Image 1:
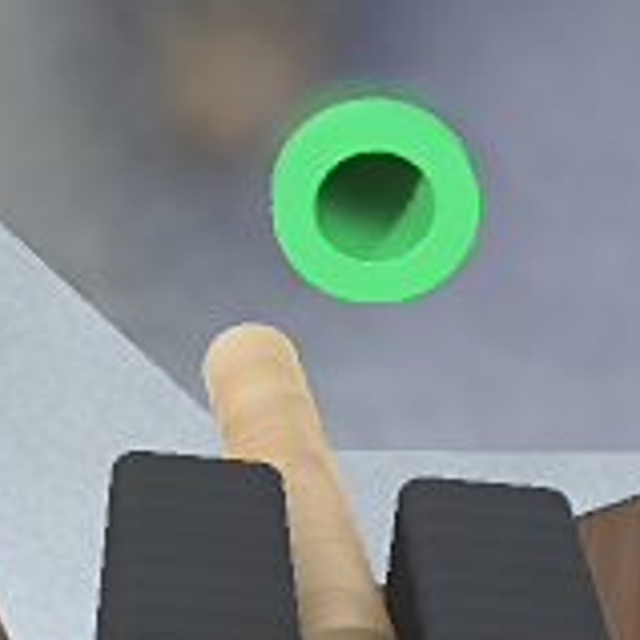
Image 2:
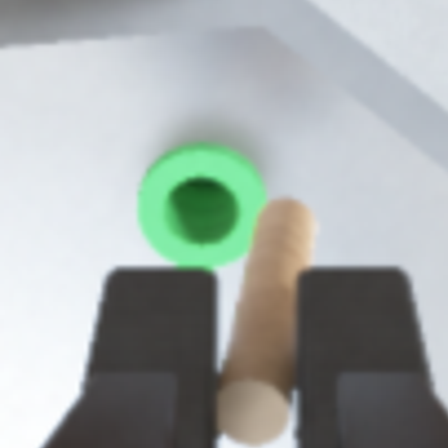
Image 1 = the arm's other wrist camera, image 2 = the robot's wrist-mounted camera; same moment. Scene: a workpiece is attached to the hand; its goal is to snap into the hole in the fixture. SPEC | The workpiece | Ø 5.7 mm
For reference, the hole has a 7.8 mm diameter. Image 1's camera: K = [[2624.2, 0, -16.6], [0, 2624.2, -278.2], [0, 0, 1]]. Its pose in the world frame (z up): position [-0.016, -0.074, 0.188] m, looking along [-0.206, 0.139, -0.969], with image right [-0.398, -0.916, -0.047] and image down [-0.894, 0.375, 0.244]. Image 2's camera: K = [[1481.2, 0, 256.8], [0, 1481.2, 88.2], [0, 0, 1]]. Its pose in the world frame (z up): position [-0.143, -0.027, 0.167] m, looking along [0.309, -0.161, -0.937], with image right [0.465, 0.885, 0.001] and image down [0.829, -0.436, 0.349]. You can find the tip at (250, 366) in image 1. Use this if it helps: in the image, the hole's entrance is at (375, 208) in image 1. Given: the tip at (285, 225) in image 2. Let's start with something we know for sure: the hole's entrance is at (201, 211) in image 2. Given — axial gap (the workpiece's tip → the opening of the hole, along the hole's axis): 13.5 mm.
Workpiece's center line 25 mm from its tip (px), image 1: (325, 605)
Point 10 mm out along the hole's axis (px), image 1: (391, 278)
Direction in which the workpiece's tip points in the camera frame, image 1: [-0.05, -0.25, 0.97]
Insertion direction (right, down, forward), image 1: [0.05, -0.24, 0.97]
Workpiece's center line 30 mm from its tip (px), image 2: (252, 405)
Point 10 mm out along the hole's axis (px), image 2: (197, 256)
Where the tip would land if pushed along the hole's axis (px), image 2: (283, 167)
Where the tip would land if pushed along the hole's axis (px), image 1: (239, 266)
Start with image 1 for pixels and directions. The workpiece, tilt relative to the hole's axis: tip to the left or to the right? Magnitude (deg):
Left, 6°
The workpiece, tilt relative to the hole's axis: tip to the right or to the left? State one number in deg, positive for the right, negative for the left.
-6
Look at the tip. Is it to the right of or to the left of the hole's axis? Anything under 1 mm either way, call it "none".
Left
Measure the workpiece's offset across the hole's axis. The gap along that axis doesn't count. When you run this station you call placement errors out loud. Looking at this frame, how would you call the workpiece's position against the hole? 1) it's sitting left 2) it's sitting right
1
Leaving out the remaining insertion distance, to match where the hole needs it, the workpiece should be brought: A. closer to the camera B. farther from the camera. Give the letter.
A
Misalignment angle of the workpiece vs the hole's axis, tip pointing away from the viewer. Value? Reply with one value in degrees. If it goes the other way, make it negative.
-1
